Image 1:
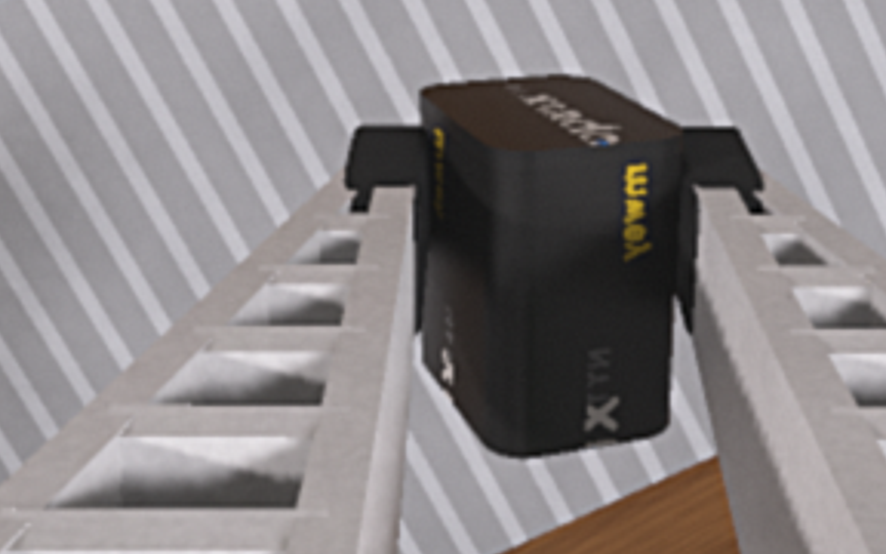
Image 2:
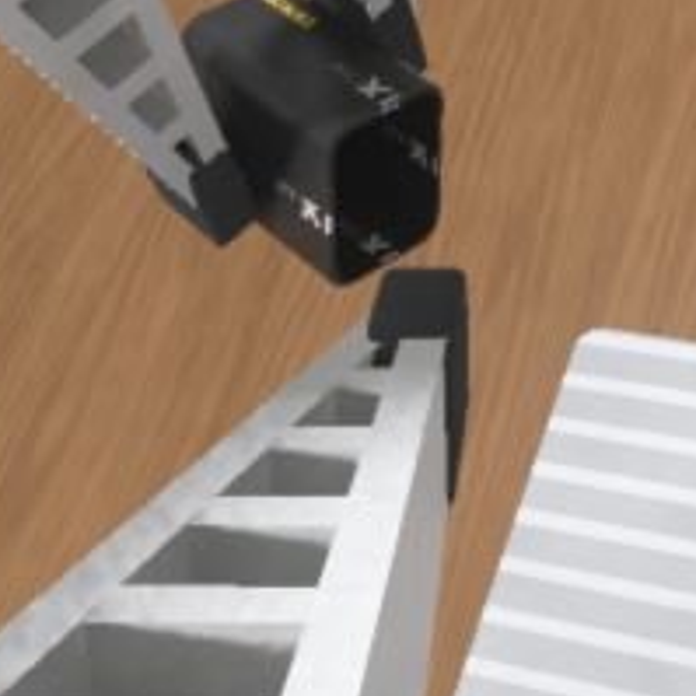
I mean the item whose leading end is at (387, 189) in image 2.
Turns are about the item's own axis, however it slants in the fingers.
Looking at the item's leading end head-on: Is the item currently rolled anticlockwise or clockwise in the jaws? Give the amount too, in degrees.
clockwise, 19 degrees
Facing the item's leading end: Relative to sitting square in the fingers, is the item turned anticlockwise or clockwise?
clockwise
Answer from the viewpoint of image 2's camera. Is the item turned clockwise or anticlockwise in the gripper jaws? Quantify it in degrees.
clockwise, 19 degrees
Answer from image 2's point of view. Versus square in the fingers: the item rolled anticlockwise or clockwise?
clockwise
